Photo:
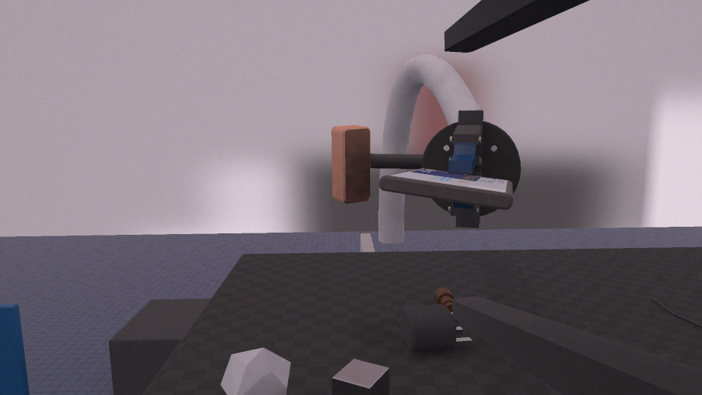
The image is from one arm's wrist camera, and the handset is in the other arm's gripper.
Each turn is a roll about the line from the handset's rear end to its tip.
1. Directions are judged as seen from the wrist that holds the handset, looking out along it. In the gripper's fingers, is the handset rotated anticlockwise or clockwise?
anticlockwise

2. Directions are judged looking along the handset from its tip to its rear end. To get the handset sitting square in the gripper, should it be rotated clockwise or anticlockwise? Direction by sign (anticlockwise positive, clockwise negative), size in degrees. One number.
7
